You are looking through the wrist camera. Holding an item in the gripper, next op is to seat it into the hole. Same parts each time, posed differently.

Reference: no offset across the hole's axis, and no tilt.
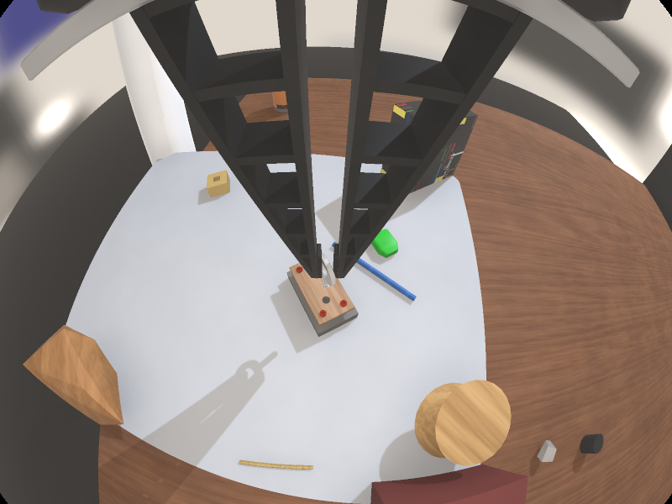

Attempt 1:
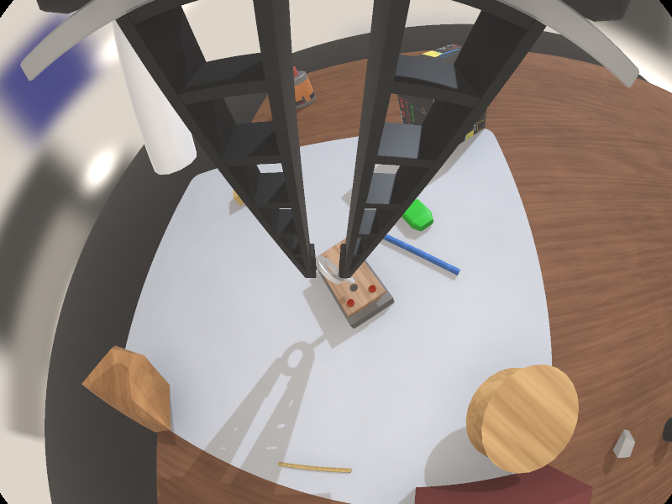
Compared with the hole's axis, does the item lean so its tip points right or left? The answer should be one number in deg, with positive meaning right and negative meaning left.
21
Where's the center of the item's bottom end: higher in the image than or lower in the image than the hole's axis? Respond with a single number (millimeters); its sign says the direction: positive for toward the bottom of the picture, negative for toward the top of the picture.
-0.5
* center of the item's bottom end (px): (352, 280)
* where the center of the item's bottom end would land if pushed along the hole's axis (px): (356, 286)

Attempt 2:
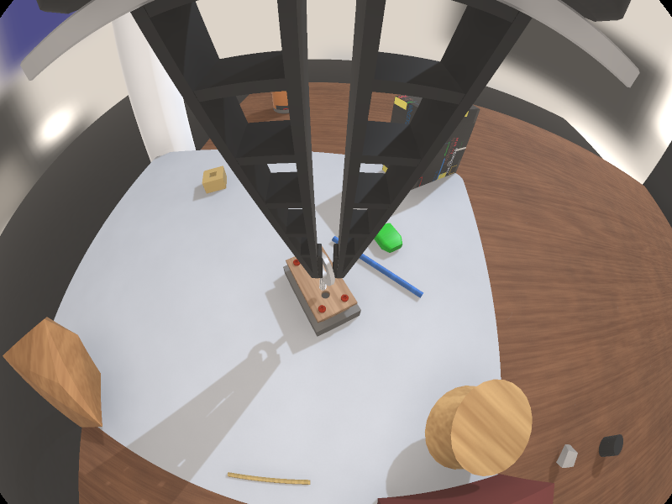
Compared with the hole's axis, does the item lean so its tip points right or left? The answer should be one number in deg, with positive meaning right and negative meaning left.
-4
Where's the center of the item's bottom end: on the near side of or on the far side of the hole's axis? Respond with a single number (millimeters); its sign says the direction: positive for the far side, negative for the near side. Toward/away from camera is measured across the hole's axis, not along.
1.2
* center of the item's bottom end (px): (322, 287)
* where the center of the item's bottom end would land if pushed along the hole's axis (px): (322, 292)

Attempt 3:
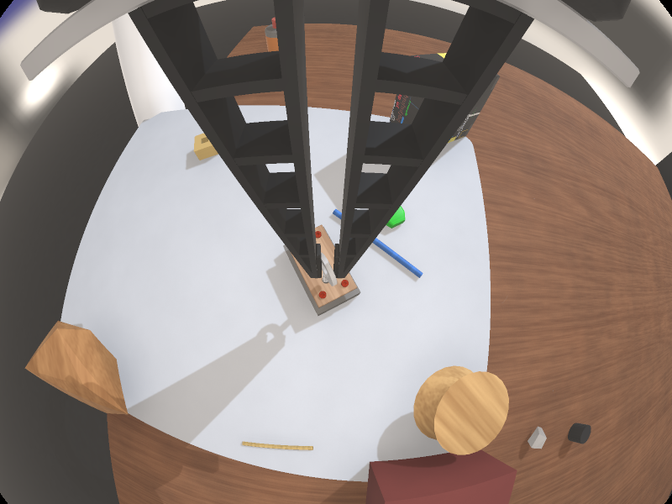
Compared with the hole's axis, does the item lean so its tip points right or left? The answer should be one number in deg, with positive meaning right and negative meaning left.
-2
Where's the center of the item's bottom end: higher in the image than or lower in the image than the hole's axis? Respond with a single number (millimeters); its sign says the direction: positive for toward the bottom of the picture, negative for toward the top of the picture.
1.1
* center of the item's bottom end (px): (326, 278)
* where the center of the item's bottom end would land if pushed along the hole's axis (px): (326, 281)

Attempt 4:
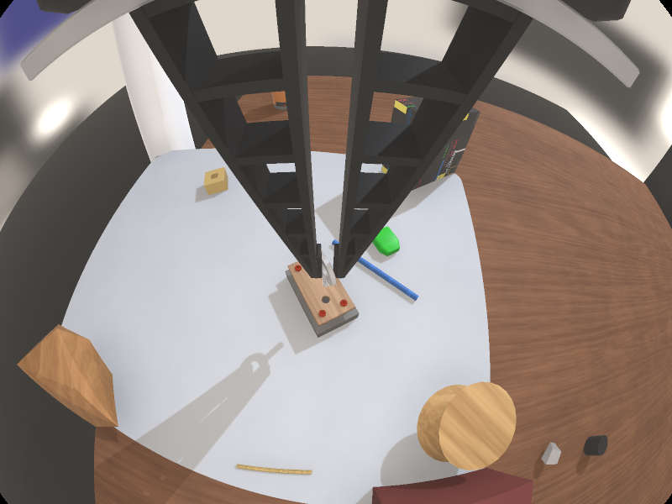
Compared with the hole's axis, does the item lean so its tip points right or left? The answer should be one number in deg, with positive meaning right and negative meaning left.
0
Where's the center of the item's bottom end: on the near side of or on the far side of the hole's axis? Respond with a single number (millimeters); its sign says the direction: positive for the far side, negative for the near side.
2.9
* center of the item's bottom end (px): (326, 283)
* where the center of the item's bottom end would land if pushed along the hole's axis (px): (326, 295)
